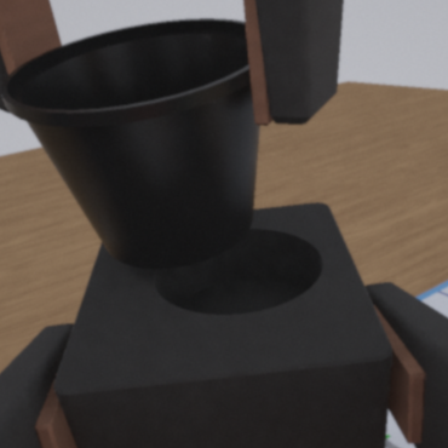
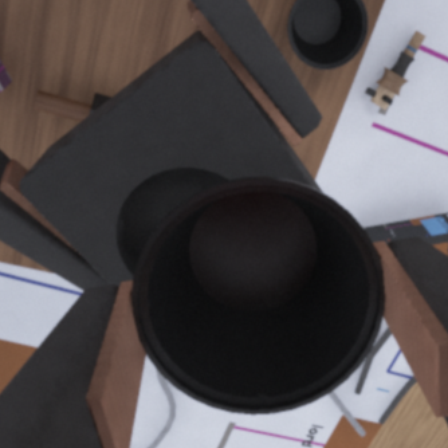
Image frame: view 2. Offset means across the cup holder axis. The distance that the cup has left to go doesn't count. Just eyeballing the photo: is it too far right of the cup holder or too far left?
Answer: It's too far right.

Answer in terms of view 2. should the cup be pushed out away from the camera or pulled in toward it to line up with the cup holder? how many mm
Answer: pulled in toward the camera, 1.4 mm

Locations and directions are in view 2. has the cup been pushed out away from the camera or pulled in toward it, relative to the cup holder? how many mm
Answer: pushed out away from the camera, 1.4 mm

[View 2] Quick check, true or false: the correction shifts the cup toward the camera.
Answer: True

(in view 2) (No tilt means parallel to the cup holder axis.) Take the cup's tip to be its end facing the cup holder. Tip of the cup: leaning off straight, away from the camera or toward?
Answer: Away
